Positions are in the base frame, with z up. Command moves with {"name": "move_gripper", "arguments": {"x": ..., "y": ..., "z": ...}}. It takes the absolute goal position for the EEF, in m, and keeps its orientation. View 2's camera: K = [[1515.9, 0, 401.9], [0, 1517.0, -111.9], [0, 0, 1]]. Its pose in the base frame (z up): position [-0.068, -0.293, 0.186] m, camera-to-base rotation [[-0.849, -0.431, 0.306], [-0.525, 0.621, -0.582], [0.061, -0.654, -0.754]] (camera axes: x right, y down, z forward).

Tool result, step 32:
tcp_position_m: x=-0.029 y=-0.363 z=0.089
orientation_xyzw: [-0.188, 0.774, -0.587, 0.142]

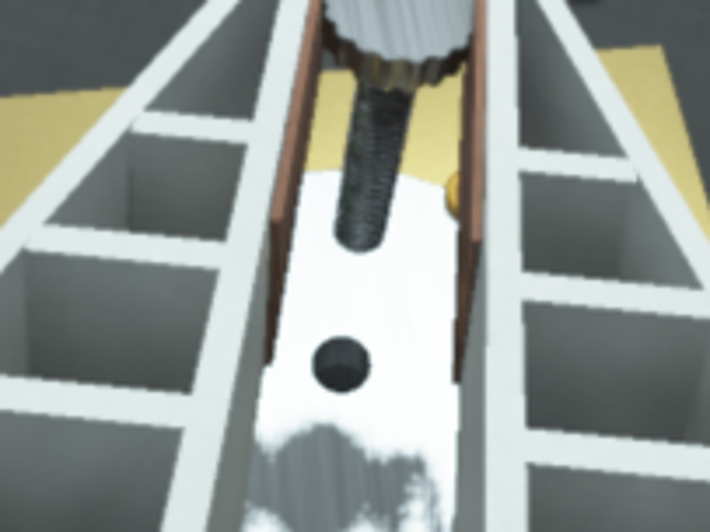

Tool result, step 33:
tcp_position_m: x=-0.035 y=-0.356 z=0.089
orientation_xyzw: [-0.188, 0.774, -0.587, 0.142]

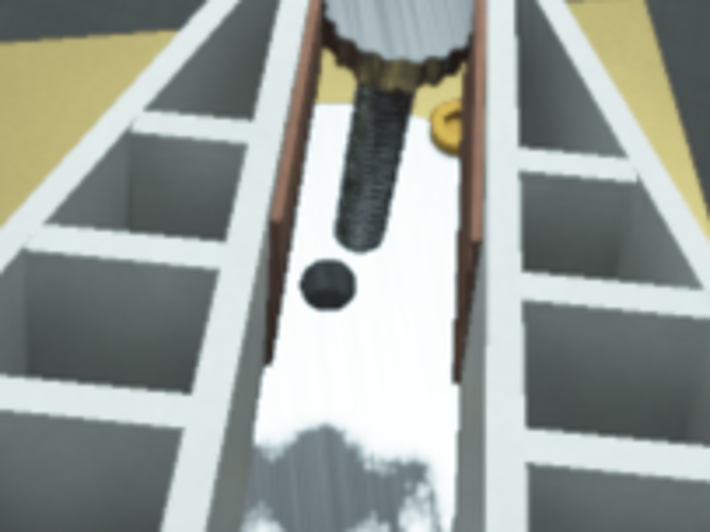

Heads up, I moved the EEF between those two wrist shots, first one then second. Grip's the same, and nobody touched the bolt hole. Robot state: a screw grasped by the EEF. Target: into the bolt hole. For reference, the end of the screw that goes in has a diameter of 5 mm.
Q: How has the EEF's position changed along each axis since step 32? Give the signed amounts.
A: x=-0.006 y=0.007 z=0.000
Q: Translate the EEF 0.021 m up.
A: {"name": "move_gripper", "arguments": {"x": -0.035, "y": -0.356, "z": 0.110}}
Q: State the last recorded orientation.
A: [-0.188, 0.774, -0.587, 0.142]
